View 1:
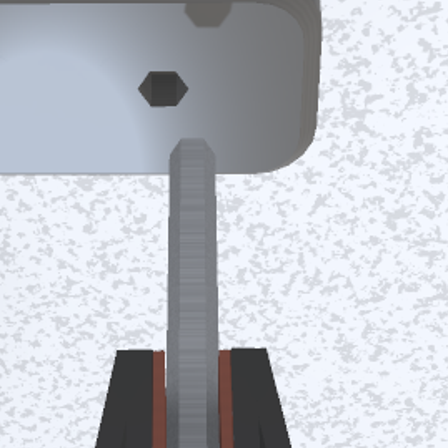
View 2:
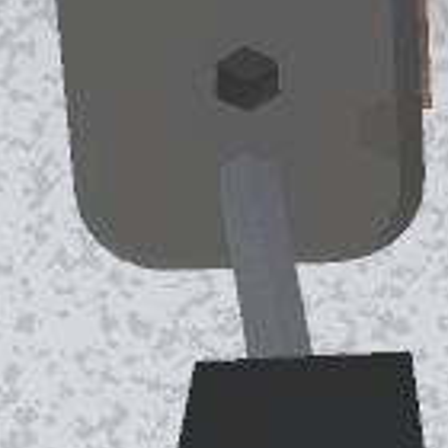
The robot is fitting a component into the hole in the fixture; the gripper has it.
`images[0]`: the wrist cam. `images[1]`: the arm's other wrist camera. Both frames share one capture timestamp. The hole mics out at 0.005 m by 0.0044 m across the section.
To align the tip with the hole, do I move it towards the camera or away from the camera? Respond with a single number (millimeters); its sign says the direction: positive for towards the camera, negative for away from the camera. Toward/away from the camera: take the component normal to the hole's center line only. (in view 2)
2.9

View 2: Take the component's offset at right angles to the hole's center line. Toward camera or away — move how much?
2.9 mm toward the camera.

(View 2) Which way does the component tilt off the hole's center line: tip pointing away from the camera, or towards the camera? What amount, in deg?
0 deg

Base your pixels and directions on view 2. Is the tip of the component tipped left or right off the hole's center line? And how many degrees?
left, 5 deg

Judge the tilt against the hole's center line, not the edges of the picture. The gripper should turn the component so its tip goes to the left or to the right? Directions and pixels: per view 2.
So the tip goes to the right.
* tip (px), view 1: (192, 153)
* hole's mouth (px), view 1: (163, 89)
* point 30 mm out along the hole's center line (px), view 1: (157, 308)
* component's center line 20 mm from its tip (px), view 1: (192, 290)
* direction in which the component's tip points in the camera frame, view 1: [0.00, -0.69, 0.72]
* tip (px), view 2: (248, 179)
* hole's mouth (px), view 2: (246, 79)
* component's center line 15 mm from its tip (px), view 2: (267, 285)
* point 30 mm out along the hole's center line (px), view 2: (240, 284)
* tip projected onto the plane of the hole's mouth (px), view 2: (250, 117)
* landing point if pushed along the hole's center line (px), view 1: (192, 88)
